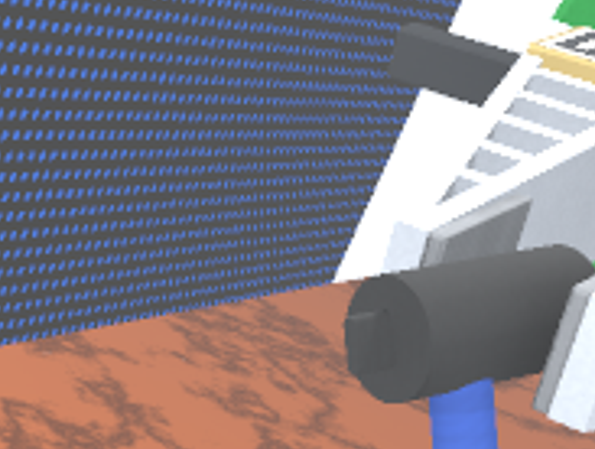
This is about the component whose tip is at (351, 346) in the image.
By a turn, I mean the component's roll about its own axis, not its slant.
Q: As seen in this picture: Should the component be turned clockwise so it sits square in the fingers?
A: yes
